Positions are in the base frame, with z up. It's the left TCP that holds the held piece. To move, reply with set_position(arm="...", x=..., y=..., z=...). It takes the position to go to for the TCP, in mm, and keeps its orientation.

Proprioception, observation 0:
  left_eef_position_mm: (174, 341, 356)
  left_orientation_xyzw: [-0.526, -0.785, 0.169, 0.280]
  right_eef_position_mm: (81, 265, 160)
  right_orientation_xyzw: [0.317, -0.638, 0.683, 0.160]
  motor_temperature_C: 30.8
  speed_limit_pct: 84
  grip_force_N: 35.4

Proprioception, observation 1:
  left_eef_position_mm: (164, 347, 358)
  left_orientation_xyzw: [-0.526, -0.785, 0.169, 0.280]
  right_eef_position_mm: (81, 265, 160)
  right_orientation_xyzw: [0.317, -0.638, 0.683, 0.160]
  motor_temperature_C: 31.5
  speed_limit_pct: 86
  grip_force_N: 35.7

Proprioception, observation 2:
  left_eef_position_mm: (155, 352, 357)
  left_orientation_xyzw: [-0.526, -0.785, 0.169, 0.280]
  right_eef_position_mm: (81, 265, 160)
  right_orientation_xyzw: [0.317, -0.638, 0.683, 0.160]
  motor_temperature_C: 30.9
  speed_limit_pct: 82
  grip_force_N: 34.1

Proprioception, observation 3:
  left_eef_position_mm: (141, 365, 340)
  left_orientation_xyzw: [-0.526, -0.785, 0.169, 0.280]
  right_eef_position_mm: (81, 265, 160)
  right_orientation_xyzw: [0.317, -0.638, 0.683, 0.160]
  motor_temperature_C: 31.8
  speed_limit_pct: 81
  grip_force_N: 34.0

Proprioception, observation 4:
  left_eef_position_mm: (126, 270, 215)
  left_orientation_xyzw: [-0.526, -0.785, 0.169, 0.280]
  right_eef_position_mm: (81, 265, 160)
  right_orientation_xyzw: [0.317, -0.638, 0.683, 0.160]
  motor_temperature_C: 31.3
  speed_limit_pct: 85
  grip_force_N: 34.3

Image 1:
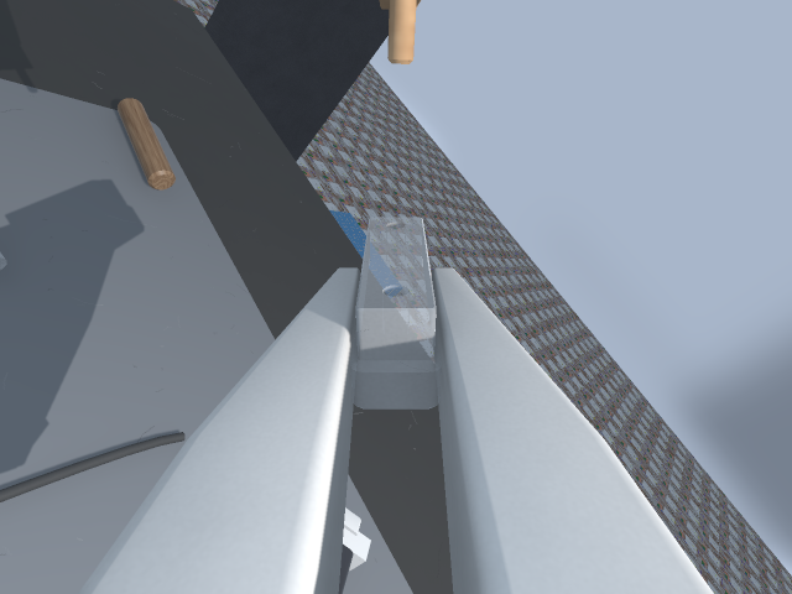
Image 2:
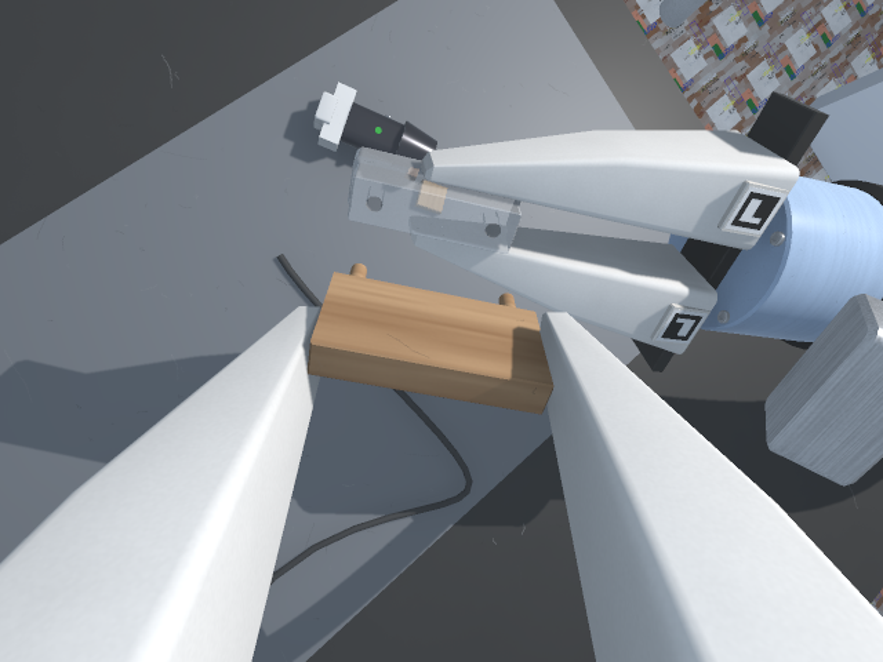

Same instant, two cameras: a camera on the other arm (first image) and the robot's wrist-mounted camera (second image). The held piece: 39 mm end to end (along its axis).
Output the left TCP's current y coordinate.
270
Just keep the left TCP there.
set_position(arm="left", x=126, y=270, z=215)
